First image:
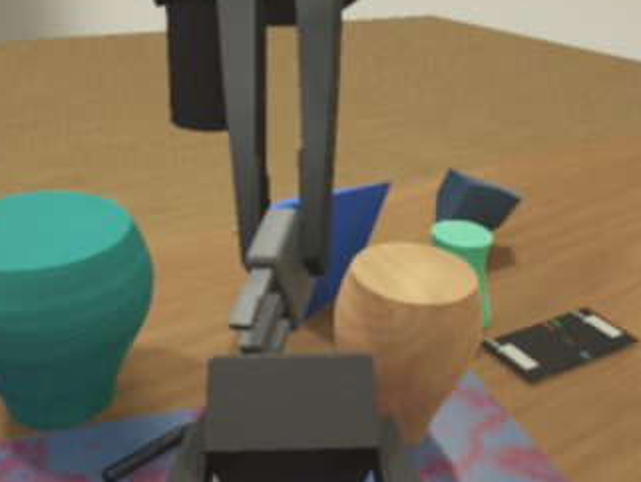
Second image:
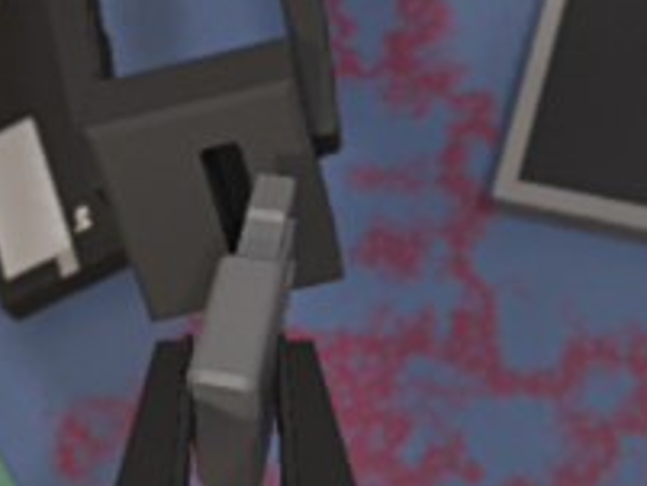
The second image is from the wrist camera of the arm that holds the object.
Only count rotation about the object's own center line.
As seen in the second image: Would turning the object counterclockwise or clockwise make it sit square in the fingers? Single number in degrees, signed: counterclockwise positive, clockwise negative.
-2
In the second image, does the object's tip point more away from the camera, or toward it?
away
